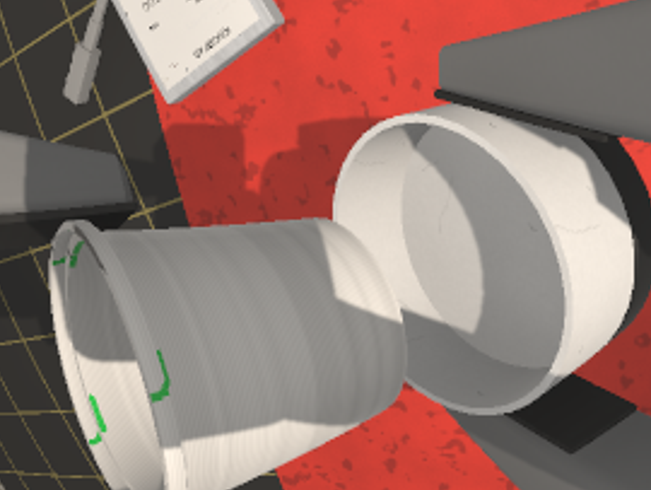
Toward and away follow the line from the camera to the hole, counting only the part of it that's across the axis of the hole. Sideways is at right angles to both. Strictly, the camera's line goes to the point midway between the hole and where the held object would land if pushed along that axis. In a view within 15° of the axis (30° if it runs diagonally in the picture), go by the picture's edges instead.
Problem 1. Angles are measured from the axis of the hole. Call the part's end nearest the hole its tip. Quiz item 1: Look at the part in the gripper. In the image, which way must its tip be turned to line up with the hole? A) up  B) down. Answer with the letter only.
A
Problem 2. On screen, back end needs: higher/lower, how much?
Lower, 4°
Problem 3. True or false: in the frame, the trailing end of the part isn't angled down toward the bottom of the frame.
True
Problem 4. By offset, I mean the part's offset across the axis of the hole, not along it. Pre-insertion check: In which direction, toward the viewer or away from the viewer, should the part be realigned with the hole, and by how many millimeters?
Toward the viewer, 12.2 mm
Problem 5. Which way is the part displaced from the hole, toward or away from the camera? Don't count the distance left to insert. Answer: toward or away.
away
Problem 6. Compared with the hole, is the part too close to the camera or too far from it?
Too far
